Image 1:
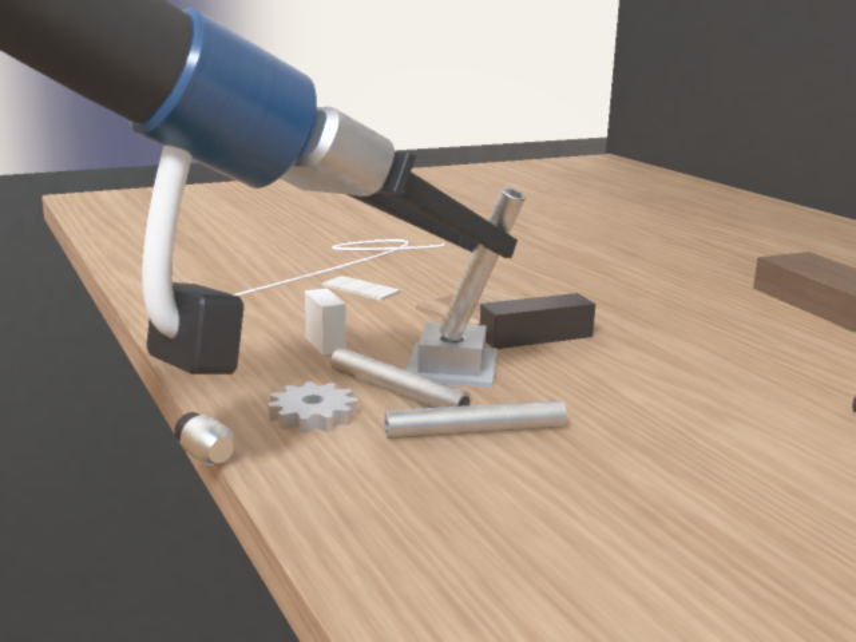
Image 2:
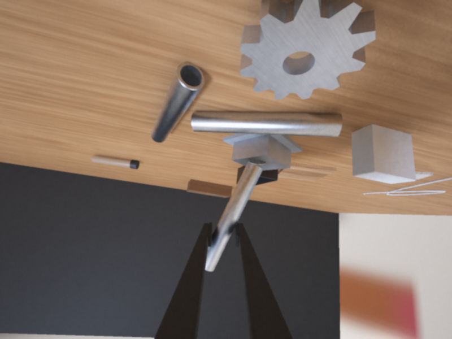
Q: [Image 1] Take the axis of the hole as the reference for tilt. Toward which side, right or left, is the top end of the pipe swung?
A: right

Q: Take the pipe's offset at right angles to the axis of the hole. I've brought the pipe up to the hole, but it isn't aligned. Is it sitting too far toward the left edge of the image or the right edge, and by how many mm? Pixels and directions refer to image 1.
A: The left edge, 1.6 mm

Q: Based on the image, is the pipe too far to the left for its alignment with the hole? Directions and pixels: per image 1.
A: Yes

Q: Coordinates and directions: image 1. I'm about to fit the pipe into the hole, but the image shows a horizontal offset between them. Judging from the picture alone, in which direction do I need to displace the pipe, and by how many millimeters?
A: Right, 1.6 mm.

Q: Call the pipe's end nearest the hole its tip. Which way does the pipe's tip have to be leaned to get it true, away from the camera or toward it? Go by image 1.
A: Toward

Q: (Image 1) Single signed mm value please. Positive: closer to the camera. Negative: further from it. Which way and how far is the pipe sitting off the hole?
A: 4.3
